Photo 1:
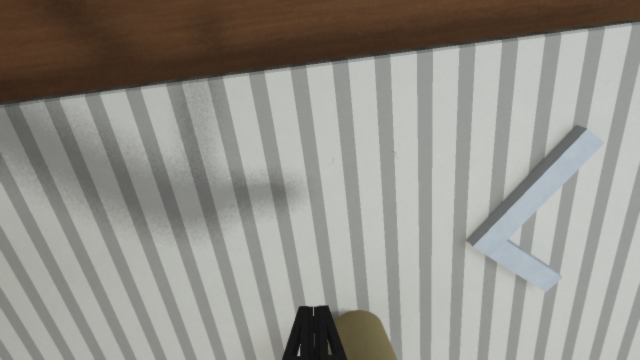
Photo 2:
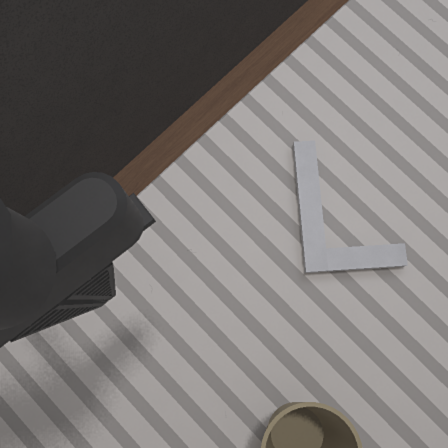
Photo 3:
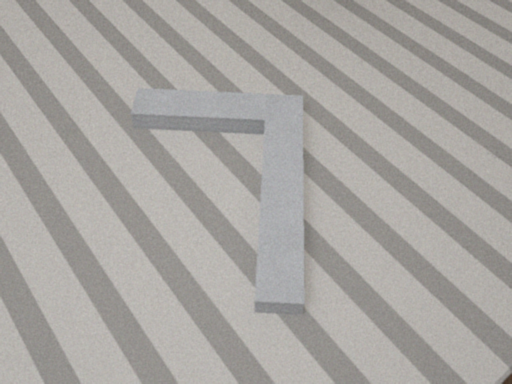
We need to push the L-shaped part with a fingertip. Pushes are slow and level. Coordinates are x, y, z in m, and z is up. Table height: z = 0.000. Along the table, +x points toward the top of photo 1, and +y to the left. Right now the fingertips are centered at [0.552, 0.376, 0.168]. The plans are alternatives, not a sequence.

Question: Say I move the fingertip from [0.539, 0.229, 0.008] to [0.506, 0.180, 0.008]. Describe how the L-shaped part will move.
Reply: It slides along with almost no turn.

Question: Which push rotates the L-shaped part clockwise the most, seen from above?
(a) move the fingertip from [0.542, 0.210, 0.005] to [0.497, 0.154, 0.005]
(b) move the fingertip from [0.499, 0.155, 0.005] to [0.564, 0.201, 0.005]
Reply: (a)

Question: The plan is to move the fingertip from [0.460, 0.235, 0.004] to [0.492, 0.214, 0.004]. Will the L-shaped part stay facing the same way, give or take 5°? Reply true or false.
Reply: false
